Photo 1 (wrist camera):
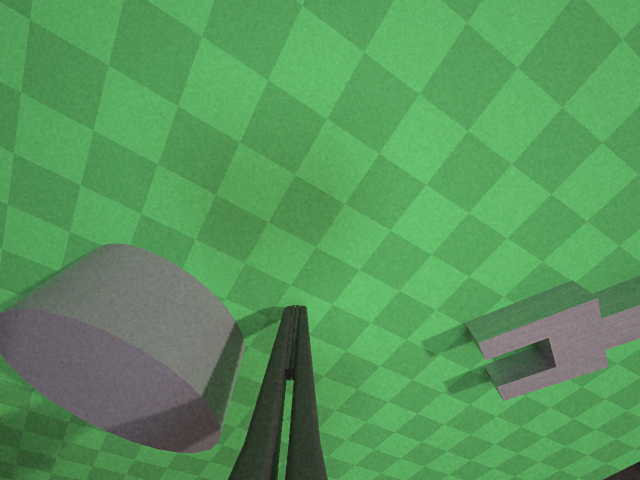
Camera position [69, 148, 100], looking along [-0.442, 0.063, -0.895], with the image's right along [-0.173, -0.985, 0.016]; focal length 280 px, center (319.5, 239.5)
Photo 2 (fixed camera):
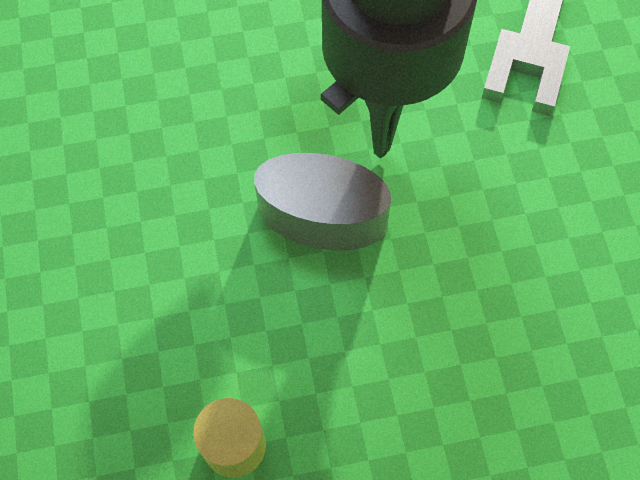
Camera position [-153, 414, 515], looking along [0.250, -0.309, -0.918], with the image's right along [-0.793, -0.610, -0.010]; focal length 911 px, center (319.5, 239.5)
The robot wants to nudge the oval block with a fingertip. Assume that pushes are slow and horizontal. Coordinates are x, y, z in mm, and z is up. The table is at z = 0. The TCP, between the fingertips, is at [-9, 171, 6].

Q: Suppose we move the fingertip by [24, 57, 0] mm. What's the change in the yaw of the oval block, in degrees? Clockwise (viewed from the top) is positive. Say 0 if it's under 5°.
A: -30

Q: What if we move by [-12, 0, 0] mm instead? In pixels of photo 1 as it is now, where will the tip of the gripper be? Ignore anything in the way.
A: [301, 330]

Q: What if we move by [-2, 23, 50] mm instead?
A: [205, 447]

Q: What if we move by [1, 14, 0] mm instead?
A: [263, 313]
